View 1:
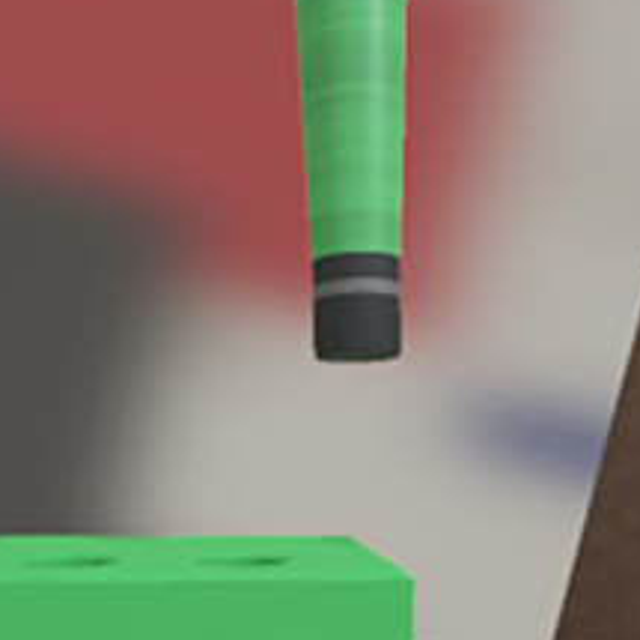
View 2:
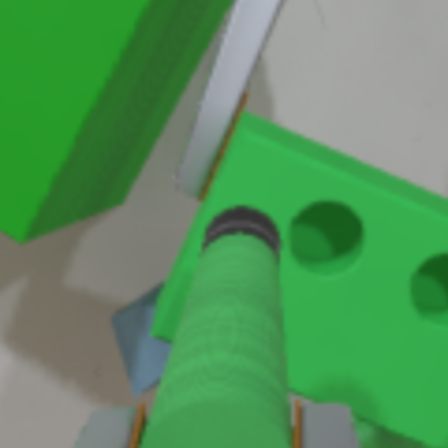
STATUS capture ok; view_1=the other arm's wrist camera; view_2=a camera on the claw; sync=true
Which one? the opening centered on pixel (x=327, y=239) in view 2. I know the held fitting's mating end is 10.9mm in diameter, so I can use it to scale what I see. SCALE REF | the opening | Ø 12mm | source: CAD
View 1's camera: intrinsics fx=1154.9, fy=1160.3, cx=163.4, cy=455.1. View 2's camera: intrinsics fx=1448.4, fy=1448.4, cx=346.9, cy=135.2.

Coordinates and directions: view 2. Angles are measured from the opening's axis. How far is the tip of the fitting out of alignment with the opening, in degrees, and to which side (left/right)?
2 degrees, right

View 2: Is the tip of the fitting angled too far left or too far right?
Too far right

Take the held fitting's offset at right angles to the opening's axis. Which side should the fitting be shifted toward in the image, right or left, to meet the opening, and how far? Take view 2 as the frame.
Right, 13.3 mm

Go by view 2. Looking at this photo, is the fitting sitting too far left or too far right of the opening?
It's sitting too far left.

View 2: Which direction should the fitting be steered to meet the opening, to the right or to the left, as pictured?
It should be steered to the right.

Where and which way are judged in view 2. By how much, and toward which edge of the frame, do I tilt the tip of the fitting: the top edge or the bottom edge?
6° toward the bottom edge

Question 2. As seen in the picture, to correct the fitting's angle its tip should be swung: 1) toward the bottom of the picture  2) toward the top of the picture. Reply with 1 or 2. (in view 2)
1

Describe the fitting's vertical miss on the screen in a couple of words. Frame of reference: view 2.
Too far up

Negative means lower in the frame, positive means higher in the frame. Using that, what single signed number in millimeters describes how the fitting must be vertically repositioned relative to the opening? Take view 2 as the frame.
-6.4 mm

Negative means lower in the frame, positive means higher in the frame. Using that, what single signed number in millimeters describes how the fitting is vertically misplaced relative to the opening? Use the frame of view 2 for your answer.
+6.4 mm
